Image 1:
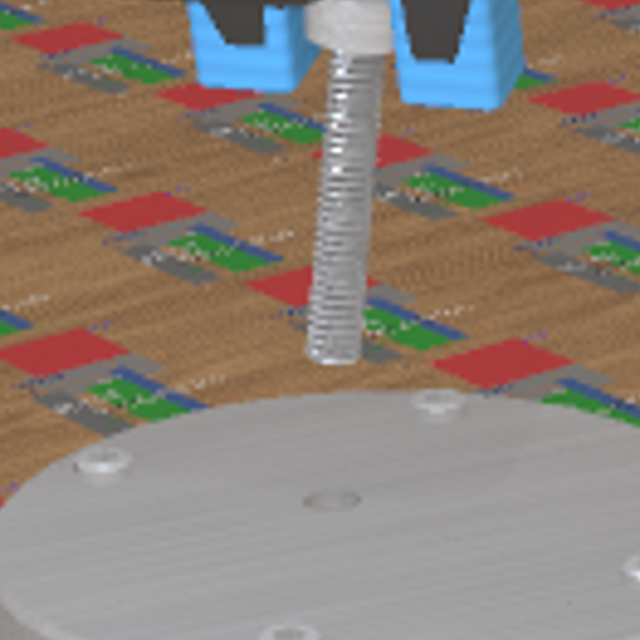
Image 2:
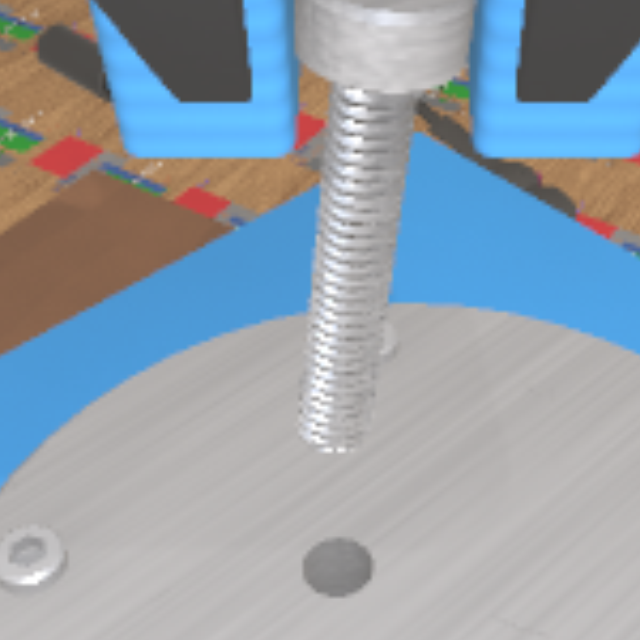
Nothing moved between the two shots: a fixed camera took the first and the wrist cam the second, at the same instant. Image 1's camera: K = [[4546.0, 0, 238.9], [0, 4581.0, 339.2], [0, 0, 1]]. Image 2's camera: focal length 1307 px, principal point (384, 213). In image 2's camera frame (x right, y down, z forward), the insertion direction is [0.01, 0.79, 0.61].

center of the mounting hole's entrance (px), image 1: (332, 500)
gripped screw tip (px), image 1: (332, 356)
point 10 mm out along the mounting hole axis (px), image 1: (329, 412)
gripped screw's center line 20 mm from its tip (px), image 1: (347, 177)
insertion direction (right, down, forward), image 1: [0.04, 0.94, 0.34]
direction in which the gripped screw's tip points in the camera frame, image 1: [-0.07, 0.93, 0.37]
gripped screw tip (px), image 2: (333, 429)
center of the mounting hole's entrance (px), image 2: (337, 567)
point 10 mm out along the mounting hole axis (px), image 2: (334, 490)
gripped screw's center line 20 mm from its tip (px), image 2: (356, 234)
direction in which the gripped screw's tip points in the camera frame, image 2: [-0.11, 0.79, 0.60]
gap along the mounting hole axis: 16 mm
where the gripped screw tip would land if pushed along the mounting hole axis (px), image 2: (338, 555)
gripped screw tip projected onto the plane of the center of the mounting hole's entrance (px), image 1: (336, 496)

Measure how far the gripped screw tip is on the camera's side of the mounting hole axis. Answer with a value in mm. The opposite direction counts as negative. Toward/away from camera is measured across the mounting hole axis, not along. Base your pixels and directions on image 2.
-1

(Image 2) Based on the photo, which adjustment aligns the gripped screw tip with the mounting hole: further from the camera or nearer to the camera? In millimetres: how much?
1 mm nearer

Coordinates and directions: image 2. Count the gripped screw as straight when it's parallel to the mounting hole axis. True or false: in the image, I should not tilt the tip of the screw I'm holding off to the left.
True

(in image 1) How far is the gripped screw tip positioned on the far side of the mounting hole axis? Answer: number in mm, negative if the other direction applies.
+1

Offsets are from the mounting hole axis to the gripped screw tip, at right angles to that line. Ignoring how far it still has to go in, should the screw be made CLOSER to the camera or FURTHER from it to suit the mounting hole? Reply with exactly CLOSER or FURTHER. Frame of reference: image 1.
CLOSER
